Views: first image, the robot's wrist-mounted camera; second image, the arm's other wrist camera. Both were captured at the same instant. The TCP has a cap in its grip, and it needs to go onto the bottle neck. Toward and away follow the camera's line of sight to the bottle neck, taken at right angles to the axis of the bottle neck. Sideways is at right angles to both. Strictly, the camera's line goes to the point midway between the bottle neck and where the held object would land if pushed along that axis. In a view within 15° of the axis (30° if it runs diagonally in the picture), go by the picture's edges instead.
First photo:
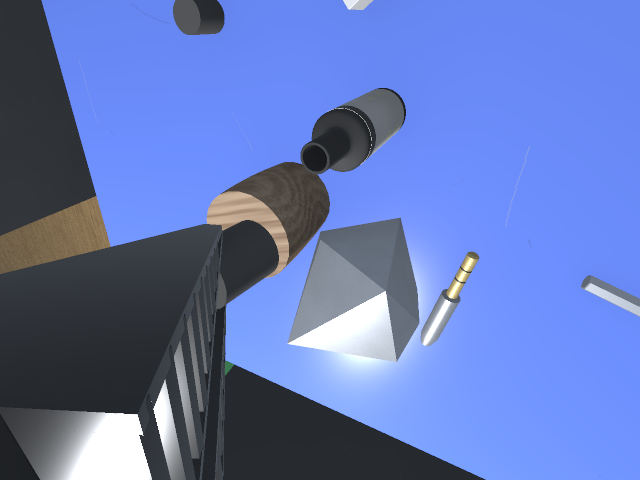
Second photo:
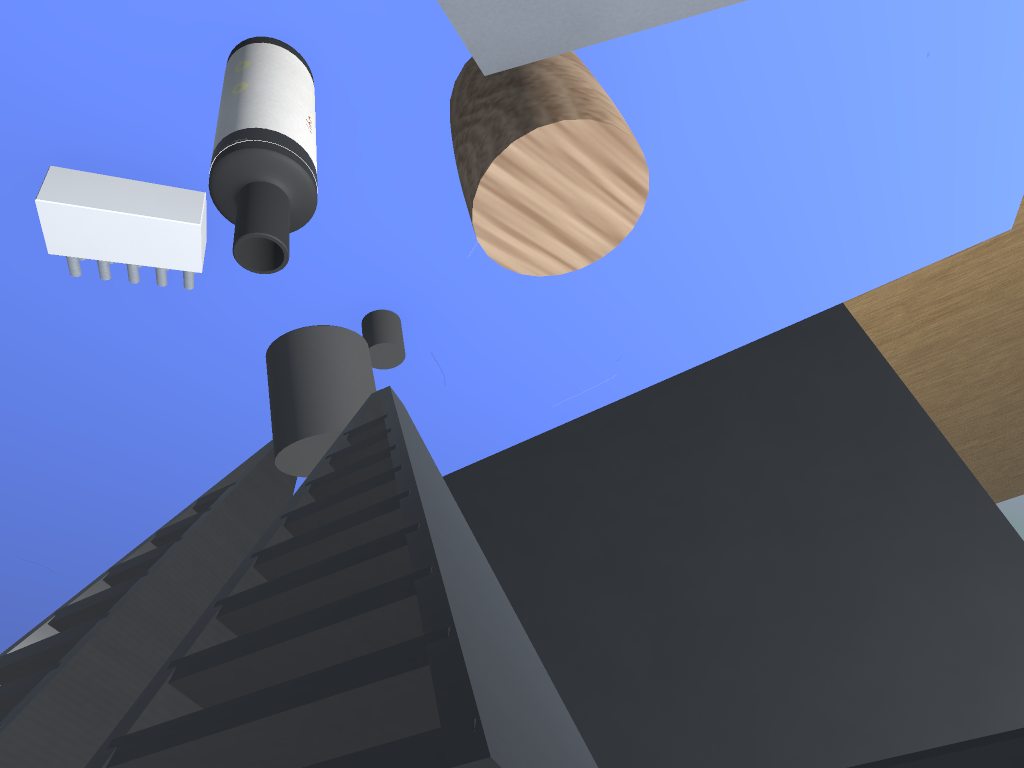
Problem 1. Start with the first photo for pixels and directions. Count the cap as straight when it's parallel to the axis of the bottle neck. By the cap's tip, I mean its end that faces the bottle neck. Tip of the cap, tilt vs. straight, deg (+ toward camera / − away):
6°
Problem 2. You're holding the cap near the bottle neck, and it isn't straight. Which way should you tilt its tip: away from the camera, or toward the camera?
away
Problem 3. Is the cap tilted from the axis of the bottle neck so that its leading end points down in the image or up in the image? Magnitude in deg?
8 degrees down
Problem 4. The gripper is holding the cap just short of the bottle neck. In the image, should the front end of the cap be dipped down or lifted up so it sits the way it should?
up
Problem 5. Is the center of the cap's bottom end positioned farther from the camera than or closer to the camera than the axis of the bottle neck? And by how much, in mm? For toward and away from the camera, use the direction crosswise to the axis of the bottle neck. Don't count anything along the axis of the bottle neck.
10.1 mm farther
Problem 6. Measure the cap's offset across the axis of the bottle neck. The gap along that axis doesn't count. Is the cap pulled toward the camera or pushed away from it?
pushed
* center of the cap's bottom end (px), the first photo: (256,247)
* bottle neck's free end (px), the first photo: (314,158)
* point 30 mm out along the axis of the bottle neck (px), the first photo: (266,191)
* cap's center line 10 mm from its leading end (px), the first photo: (229,263)
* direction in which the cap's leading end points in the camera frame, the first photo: [0.55, -0.40, 0.73]
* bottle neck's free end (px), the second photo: (261,254)
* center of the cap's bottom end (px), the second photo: (318,353)
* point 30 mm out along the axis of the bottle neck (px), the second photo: (255,363)
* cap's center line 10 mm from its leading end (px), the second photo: (325,405)
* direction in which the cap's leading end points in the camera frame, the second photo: [-0.25, -0.86, 0.44]
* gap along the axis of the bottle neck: 36.1 mm
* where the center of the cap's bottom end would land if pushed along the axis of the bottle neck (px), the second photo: (315,220)
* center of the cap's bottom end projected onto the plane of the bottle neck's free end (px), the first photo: (313,198)
